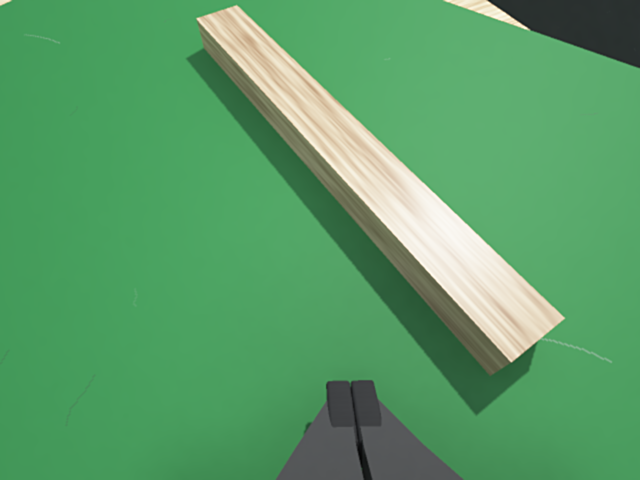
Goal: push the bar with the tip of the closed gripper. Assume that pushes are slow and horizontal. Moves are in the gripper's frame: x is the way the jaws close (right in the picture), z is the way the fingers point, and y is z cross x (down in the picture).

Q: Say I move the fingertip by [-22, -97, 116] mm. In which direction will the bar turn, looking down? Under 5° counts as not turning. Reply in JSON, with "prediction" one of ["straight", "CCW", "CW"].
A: {"prediction": "CW"}
